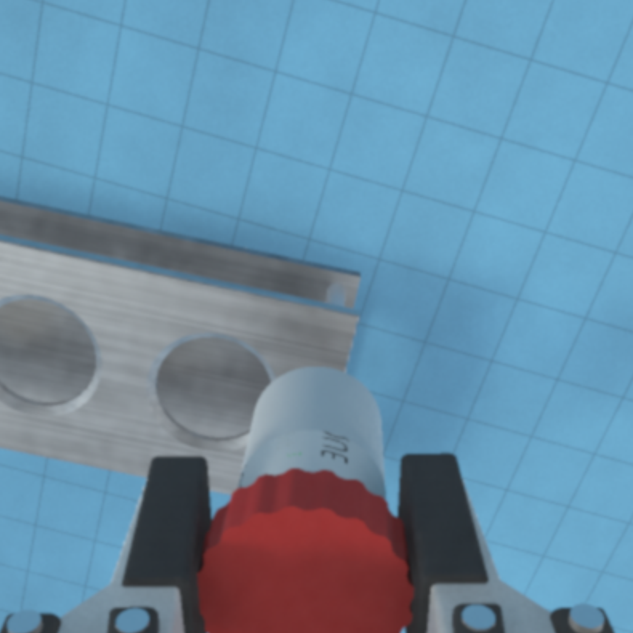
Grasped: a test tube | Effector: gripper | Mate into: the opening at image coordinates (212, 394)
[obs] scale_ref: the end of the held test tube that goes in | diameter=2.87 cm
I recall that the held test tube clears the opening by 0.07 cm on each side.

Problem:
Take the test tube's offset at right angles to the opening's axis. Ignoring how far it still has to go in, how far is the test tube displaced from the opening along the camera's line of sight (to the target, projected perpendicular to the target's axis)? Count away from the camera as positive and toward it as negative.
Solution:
-11.4 mm
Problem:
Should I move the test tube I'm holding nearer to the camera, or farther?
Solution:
I should move it farther.
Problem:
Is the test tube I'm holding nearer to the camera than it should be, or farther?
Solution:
It's nearer than it should be.
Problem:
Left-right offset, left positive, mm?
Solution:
-25.8 mm
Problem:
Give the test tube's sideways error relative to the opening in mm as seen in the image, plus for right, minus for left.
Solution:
+25.8 mm
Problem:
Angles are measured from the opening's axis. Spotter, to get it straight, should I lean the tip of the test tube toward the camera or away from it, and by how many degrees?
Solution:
Toward the camera, 2°
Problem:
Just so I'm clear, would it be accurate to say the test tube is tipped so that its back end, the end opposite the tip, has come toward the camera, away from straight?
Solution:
Yes
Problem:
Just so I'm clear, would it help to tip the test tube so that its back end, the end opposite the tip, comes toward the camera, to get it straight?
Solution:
No
